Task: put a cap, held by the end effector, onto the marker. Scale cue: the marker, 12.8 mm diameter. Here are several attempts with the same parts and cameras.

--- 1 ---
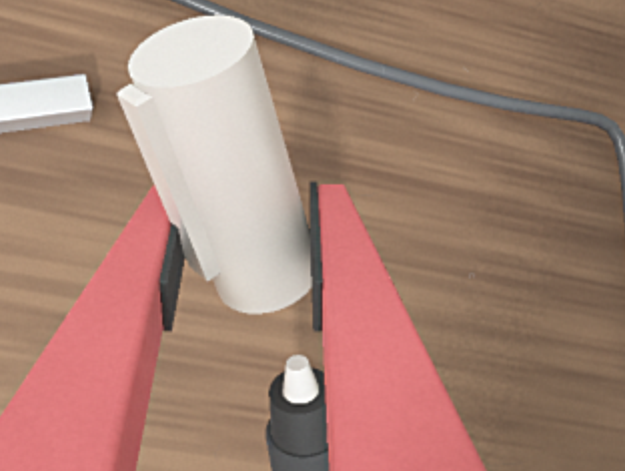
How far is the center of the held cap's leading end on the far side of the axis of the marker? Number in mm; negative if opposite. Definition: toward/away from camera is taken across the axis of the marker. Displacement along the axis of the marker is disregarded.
-3

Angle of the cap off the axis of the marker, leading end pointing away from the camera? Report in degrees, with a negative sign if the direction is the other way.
+5
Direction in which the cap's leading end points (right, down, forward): [0.22, 0.73, 0.65]

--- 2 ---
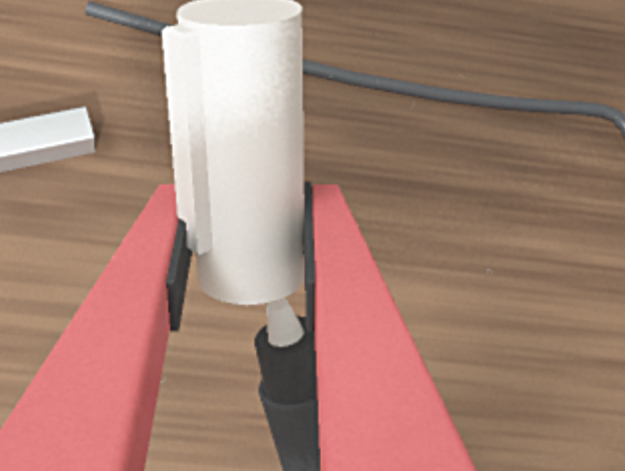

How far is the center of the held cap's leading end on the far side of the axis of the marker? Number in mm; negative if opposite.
-12
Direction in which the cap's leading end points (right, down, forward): [0.02, 0.89, 0.46]

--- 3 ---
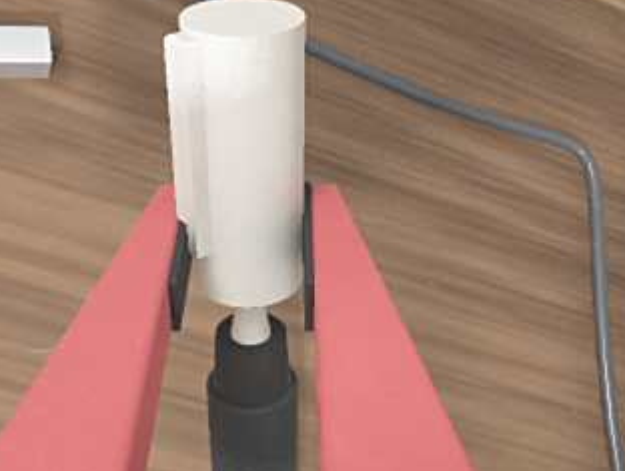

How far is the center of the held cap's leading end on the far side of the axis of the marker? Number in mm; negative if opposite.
0

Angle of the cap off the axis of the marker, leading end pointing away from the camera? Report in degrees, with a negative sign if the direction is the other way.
0
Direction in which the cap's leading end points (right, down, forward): [0.00, 0.86, 0.51]
